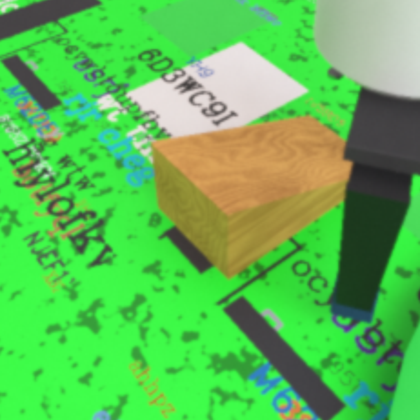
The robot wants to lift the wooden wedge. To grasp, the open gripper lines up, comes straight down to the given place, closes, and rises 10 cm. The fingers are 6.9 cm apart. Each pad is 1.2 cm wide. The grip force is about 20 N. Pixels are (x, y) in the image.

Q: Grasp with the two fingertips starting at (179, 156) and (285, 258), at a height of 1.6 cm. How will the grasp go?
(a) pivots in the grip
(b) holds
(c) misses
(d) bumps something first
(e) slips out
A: b
